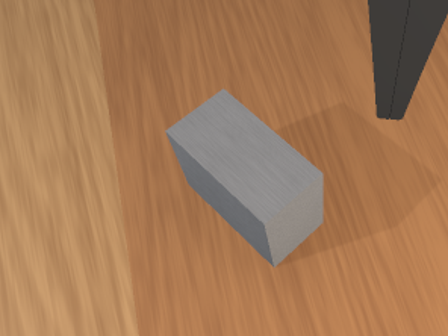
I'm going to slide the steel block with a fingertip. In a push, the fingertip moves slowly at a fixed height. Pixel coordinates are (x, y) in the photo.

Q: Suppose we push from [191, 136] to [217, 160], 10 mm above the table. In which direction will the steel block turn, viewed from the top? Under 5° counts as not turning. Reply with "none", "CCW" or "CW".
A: none
